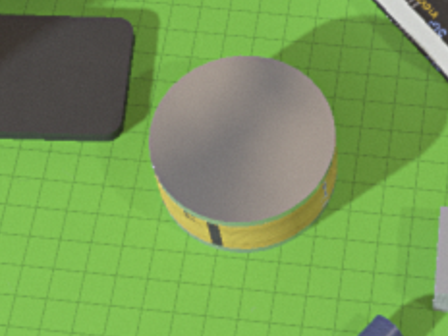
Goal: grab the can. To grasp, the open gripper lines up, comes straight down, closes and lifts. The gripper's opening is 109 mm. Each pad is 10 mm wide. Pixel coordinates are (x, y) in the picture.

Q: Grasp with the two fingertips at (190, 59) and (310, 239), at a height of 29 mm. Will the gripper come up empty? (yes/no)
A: no
